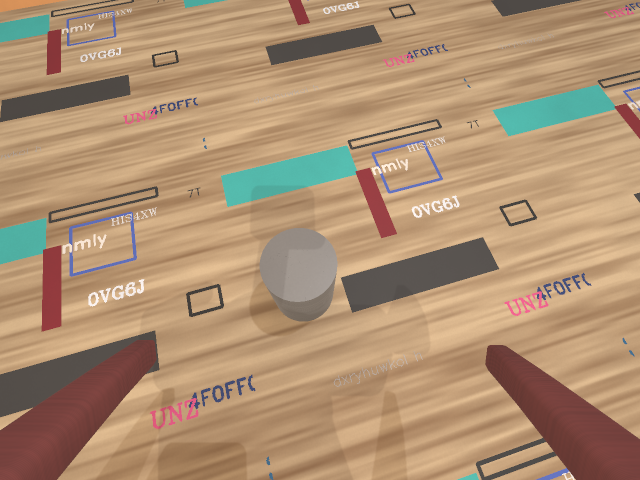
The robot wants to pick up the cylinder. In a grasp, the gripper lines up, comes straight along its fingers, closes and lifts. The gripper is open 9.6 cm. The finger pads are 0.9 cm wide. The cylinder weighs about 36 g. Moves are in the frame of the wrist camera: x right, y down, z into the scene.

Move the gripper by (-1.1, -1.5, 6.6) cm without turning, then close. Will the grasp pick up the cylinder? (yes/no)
yes

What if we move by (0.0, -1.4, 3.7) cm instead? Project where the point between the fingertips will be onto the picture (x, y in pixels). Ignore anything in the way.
(320, 288)

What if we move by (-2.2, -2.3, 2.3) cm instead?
(258, 268)
